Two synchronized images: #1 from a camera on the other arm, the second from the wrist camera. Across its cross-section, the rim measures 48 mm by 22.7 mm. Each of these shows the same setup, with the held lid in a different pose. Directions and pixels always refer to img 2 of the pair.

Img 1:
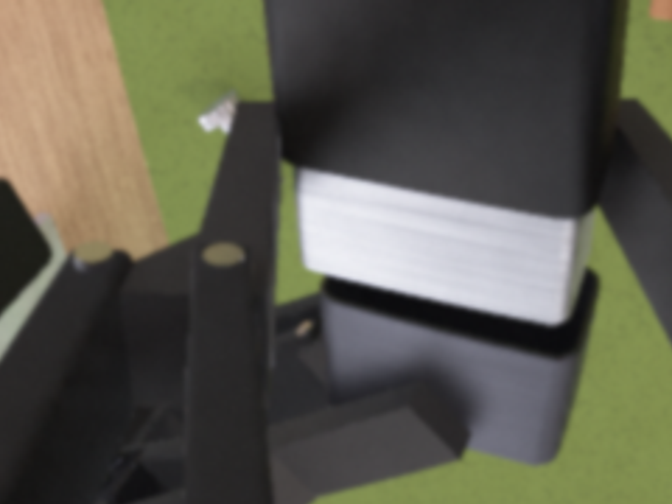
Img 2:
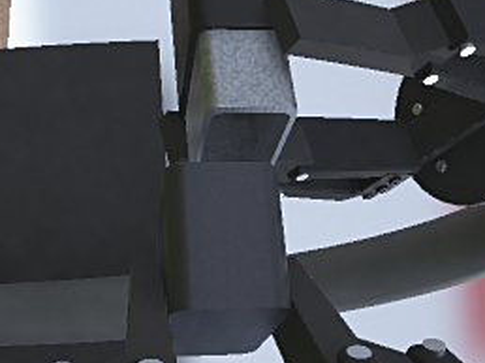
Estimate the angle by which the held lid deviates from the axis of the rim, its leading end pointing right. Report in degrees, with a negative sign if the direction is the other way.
0.8
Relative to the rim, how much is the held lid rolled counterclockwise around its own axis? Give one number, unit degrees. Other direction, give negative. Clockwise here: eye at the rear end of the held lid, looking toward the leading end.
0.0

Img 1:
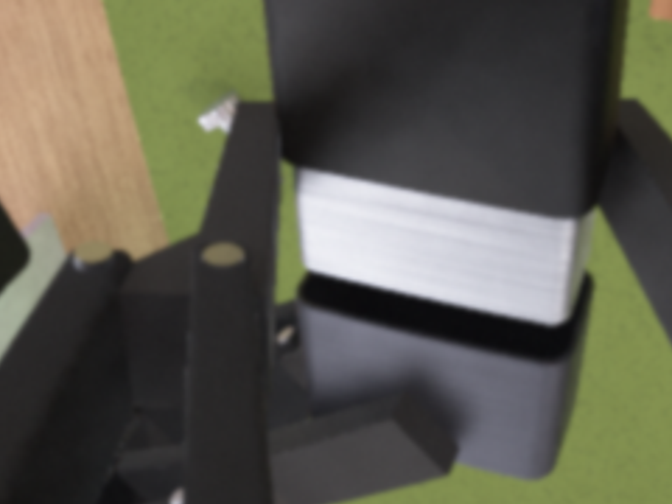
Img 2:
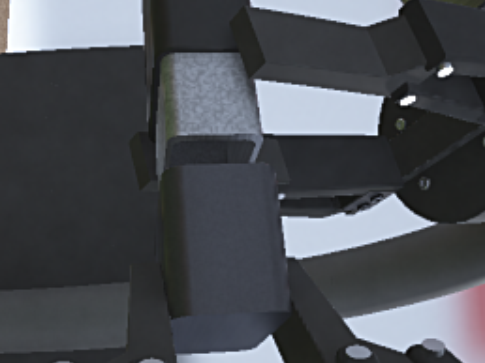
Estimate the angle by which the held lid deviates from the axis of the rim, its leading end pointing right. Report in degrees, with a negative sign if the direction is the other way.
0.0
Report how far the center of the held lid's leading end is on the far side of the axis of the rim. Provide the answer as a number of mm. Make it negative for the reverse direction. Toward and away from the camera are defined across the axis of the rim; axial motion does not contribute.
0.0
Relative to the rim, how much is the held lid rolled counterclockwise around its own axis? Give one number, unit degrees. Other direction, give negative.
0.0

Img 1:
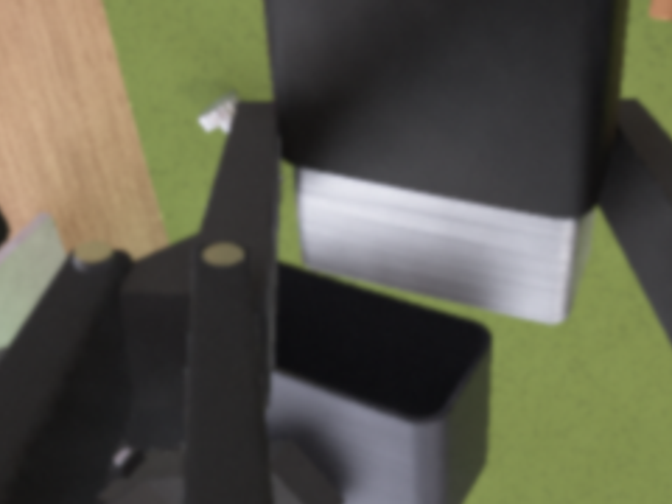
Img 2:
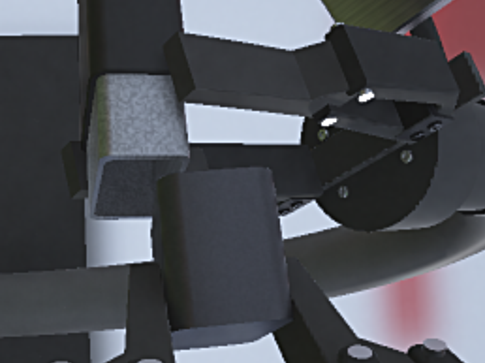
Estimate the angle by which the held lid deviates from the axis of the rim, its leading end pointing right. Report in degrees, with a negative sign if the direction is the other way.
-1.2
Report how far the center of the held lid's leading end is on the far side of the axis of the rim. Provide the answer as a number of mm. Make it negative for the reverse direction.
-11.7
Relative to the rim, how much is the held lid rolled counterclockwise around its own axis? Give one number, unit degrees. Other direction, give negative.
6.7

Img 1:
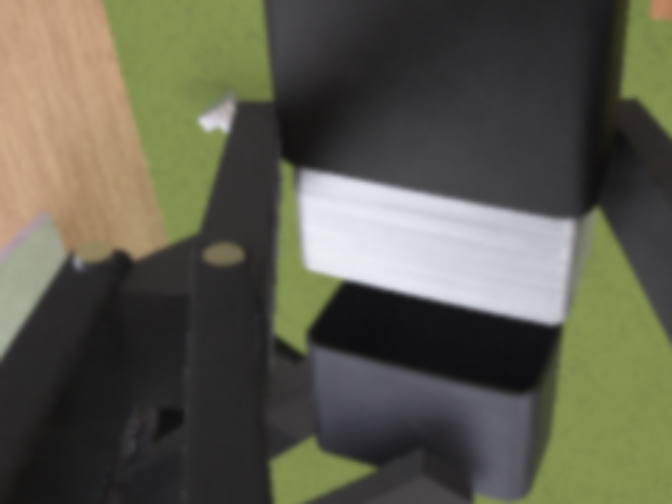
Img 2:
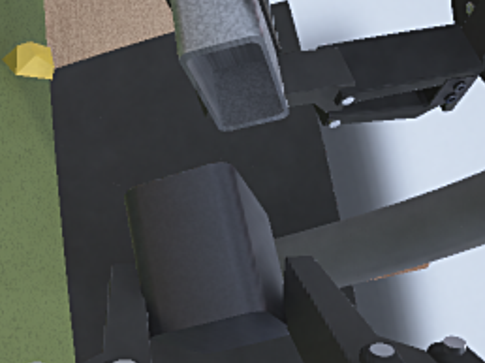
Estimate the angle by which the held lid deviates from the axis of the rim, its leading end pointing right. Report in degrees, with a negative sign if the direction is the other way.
-4.3
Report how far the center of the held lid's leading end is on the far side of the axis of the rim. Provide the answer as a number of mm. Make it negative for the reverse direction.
-4.1
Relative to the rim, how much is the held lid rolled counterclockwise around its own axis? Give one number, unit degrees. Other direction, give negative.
1.1

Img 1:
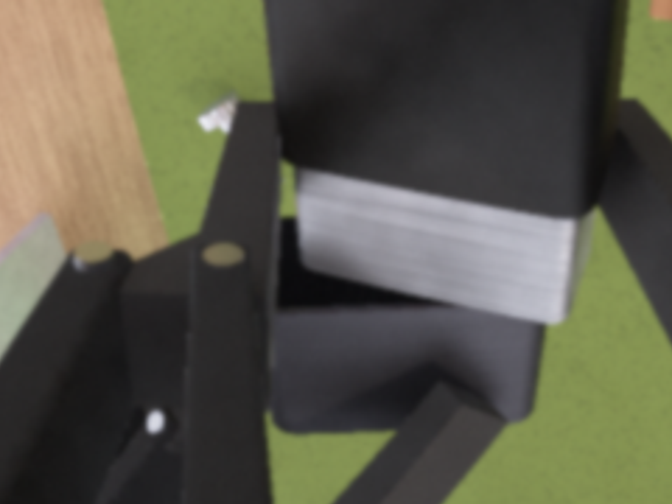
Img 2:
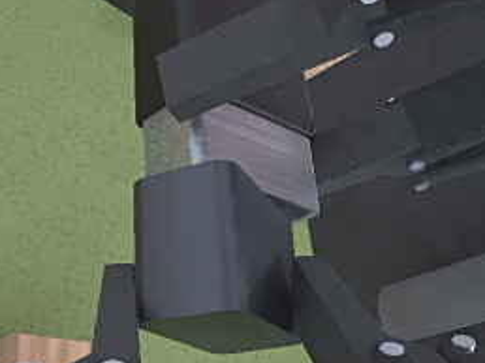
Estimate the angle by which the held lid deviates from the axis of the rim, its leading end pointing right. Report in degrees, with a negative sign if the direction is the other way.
0.6
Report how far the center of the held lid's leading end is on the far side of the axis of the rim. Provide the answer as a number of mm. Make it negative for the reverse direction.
-6.7
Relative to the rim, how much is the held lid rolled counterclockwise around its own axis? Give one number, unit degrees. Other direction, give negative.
-23.6

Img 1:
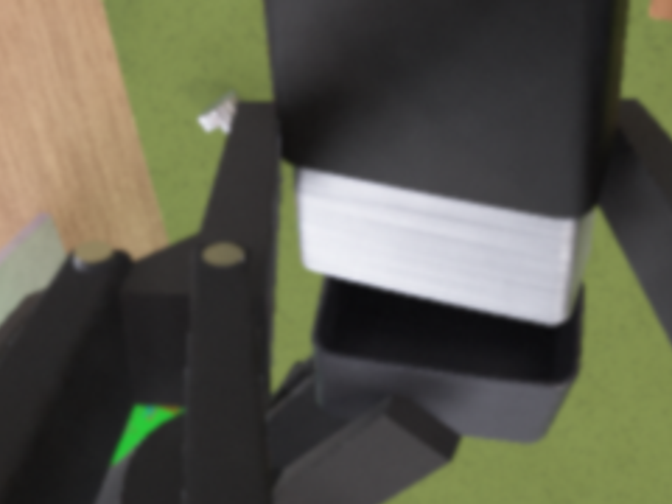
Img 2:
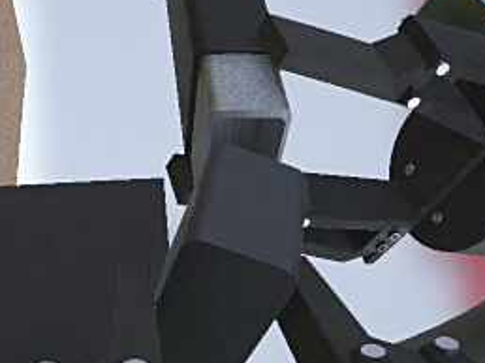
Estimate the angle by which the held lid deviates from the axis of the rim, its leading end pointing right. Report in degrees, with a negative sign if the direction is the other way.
14.6
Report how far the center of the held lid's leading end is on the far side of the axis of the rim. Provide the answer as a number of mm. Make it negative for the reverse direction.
-1.6
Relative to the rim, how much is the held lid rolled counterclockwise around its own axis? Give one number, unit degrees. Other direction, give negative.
-11.7
